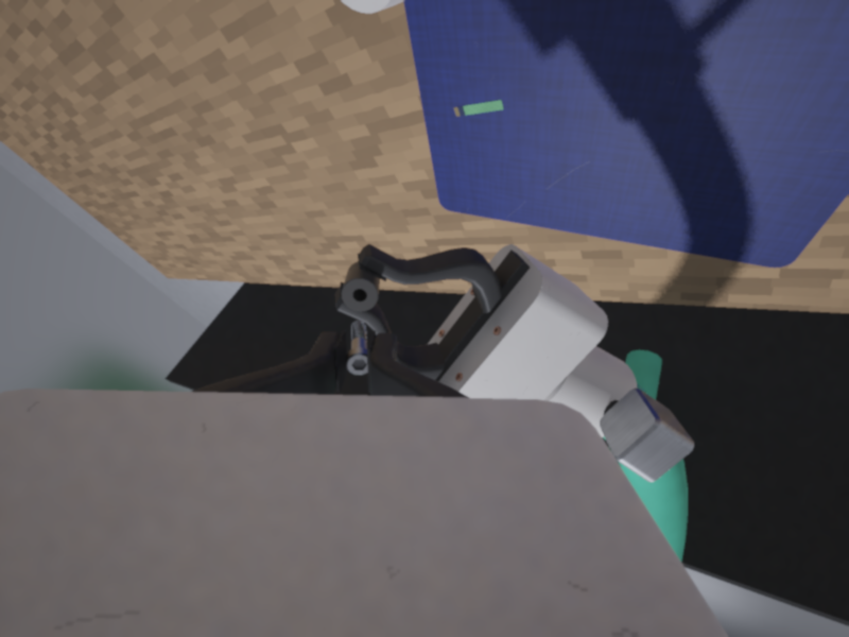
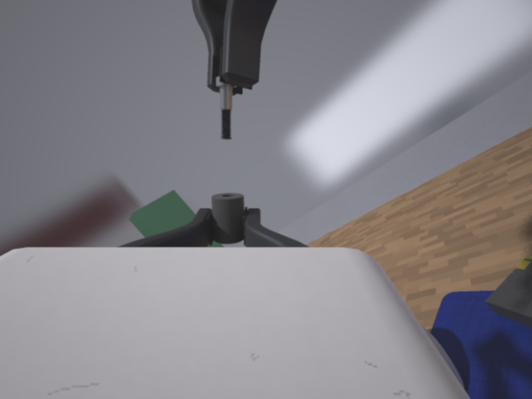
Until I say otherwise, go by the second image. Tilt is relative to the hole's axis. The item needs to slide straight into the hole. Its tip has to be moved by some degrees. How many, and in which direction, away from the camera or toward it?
5 degrees, toward the camera.
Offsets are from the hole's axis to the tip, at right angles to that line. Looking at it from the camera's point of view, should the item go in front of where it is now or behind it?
behind
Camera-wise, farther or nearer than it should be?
Nearer
